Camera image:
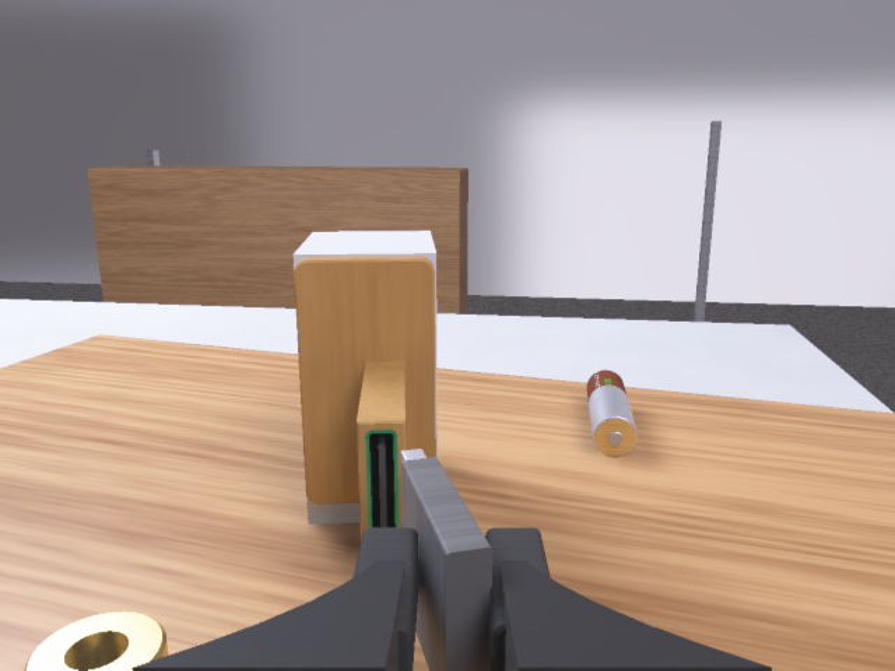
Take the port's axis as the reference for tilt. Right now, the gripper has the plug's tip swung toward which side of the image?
Left
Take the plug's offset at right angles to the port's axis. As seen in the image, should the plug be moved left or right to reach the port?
Left
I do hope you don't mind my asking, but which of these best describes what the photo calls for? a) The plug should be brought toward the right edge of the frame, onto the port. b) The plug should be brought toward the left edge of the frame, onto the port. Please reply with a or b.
b
